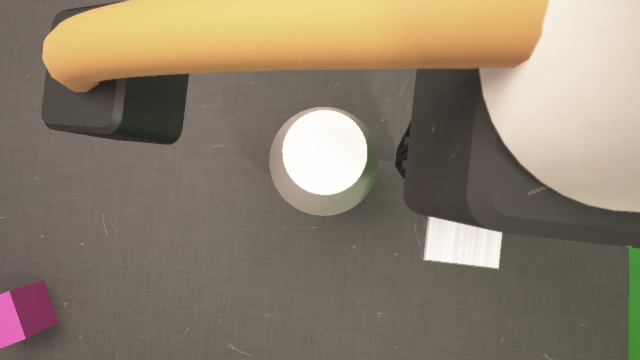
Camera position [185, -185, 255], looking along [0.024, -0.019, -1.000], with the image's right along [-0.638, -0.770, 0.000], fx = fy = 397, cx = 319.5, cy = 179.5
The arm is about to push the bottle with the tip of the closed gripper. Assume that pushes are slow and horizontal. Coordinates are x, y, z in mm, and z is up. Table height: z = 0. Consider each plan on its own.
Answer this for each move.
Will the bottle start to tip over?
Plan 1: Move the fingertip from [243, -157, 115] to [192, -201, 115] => Yes
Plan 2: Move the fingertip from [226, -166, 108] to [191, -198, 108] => Yes
